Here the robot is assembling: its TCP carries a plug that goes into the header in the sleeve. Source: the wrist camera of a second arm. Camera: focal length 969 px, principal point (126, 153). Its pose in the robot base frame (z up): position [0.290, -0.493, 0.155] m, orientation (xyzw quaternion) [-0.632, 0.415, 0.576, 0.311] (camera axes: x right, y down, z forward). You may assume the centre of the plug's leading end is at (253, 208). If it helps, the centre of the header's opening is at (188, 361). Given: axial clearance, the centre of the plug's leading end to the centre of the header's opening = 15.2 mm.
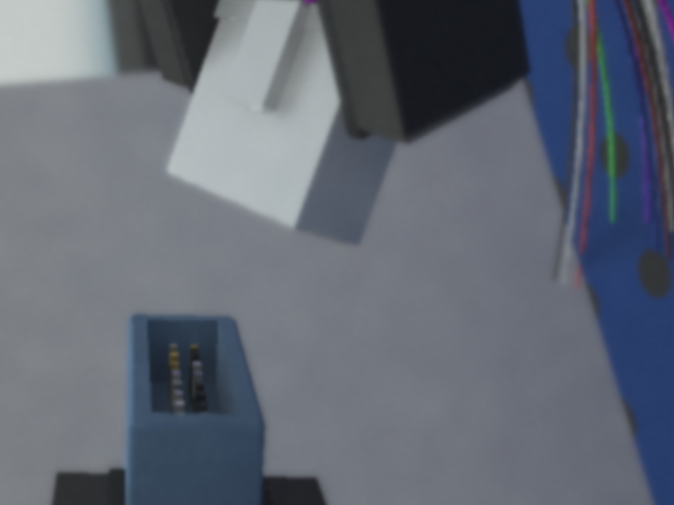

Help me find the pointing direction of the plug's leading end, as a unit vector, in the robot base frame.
[-0.85, -0.35, 0.40]
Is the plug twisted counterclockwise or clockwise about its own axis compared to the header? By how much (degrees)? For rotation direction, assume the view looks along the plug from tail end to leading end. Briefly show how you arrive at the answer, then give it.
Across its leading end, its midline runs from (222, 197) to (283, 217)
Matched to the header, that would run from (216, 194) to (290, 221)
So it's rolled about 27° counterclockwise
=> 27° counterclockwise
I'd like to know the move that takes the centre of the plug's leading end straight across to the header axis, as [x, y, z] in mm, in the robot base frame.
[-0.9, 4.3, 3.9]
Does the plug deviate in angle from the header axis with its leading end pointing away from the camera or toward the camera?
toward
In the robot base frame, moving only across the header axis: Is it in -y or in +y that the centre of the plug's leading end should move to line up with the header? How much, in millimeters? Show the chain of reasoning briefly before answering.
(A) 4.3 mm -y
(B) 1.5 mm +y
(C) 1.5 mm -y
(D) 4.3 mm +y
Move right ≈ -4.9 mm, along [0.00, -0.27, -0.96]
Move away from the camera ≈ 3.2 mm, along [-0.28, 0.92, -0.26]
y: -4.9 × -0.27 + 3.2 × 0.92 = 4.3 mm
=> D
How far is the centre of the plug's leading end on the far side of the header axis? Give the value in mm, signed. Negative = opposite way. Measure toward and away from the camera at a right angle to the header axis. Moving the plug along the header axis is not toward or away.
-3.2
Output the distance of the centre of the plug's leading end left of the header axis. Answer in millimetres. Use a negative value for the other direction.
-4.9
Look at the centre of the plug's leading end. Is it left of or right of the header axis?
right
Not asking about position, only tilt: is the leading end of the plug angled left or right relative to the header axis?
left
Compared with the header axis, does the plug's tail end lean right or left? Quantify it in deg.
17° right
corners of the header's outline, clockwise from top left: (146, 319), (218, 320), (240, 414), (151, 412)
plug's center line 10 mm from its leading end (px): (295, 92)
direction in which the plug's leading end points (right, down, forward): [-0.33, 0.94, 0.04]
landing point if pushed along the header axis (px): (245, 380)
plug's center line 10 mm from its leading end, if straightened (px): (259, 86)
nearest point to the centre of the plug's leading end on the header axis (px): (194, 195)
